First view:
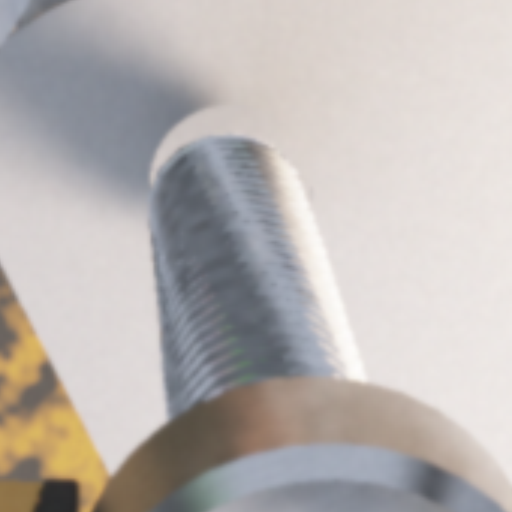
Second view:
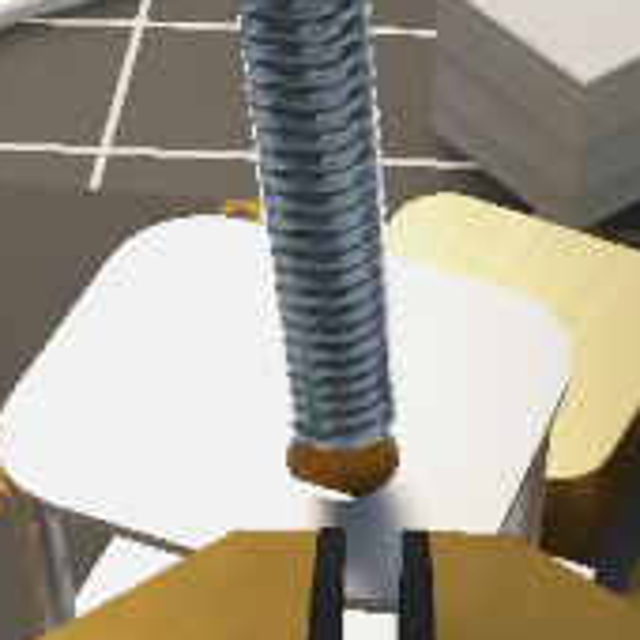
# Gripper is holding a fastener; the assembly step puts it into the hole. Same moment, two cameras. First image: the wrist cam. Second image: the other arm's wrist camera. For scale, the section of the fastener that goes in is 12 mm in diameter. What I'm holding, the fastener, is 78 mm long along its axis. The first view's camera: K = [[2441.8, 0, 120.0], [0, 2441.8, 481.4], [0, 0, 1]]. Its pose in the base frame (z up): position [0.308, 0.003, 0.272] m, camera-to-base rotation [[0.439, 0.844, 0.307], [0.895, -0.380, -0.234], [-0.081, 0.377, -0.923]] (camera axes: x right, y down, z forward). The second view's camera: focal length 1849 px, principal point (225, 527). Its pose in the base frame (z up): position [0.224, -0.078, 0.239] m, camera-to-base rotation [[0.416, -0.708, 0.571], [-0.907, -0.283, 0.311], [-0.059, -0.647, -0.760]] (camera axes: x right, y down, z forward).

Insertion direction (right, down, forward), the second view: [0.06, 0.65, 0.76]
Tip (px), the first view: (226, 207)
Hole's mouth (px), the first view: (231, 184)
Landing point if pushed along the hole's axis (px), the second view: (343, 456)
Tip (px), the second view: (343, 416)
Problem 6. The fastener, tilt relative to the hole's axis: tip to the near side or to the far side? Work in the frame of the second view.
Near side
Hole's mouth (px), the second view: (342, 455)
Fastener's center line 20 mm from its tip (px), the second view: (328, 266)
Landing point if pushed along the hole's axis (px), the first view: (229, 185)
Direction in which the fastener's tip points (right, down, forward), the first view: [-0.02, -0.38, 0.92]
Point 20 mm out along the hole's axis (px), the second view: (340, 321)
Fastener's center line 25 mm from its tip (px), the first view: (248, 315)
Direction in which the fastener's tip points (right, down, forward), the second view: [0.12, 0.70, 0.70]
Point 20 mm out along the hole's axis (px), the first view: (220, 261)
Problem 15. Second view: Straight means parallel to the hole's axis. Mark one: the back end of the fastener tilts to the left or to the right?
left
